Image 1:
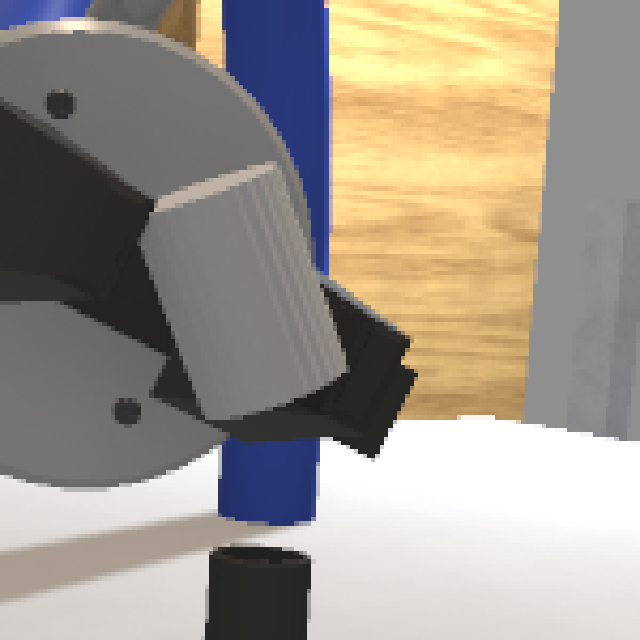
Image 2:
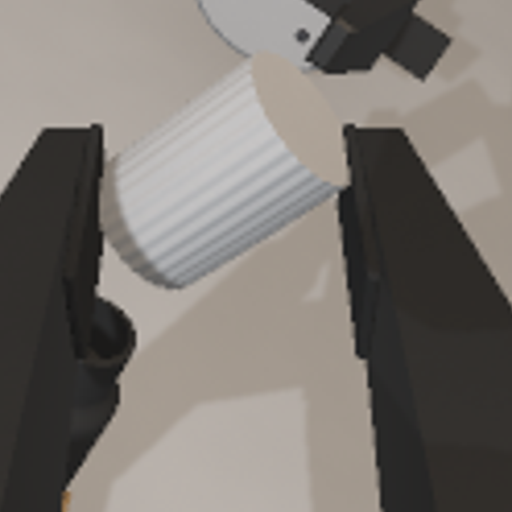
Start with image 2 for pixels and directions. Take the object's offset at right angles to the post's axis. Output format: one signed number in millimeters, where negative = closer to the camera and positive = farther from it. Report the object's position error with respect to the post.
1.3

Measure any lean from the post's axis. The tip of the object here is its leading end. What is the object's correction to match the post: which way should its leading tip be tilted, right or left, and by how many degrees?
Right, 23.4 degrees

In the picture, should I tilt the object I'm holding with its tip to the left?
No

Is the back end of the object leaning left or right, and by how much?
Right, 23.4°
